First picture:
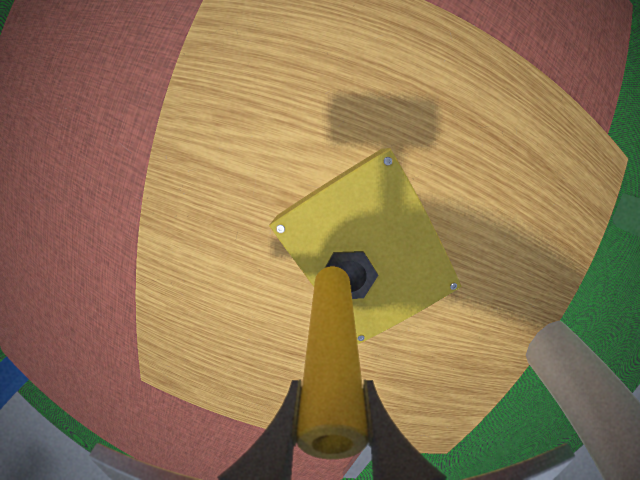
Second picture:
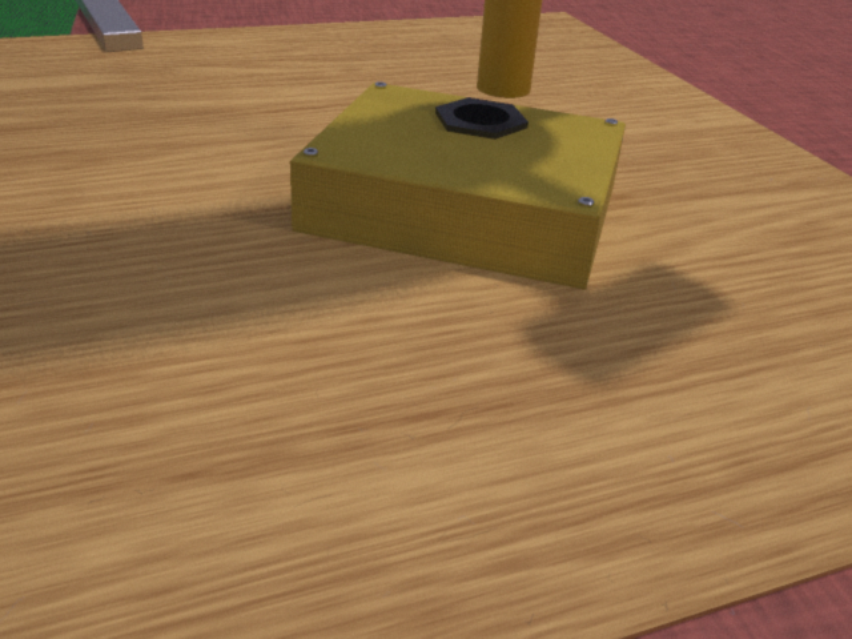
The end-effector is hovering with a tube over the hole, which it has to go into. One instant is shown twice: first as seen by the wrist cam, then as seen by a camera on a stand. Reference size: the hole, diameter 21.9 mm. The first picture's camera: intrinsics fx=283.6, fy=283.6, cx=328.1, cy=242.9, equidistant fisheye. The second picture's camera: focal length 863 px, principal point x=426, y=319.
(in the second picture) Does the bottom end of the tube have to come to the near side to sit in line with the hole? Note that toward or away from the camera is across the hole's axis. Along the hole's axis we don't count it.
yes
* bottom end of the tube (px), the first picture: x=332, y=282
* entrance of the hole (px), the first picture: x=349, y=276
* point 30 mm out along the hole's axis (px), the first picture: x=352, y=301
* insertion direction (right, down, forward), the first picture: [0.01, -0.32, 0.95]
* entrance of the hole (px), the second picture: x=481, y=114
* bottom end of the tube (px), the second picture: x=503, y=88
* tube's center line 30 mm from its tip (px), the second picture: x=512, y=8
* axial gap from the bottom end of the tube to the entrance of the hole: 8 mm
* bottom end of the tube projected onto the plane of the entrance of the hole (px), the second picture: x=501, y=109
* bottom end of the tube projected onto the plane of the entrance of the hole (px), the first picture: x=332, y=276
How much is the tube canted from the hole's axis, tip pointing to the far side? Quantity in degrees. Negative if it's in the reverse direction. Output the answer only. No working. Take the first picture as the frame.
0
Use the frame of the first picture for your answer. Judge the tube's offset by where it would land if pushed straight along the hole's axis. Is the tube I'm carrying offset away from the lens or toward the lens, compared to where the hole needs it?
It's offset toward the lens.
